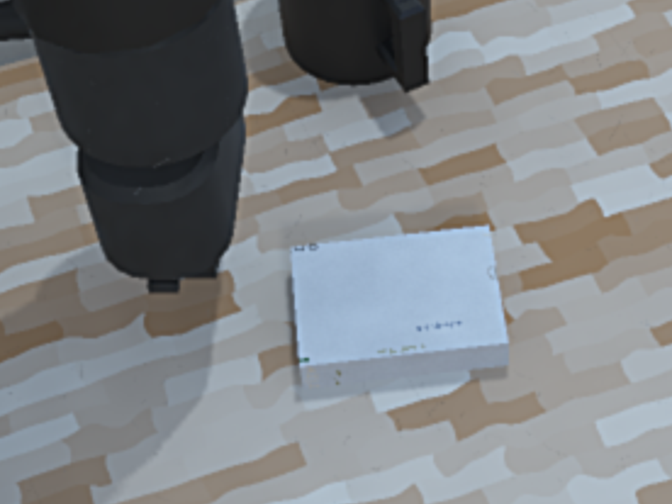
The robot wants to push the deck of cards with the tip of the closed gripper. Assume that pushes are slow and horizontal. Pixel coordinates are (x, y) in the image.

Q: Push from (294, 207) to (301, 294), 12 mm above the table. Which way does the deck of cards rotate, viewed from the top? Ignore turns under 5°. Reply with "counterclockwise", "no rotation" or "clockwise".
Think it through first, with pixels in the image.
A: In the image, it goes mostly down.
The center of mass is at (398, 305). Projected to the push's height, it's at (397, 300).
The push's line passes left of the center of mass.
Pushing down, left of the center of mass, turns it counterclockwise.
Answer: counterclockwise
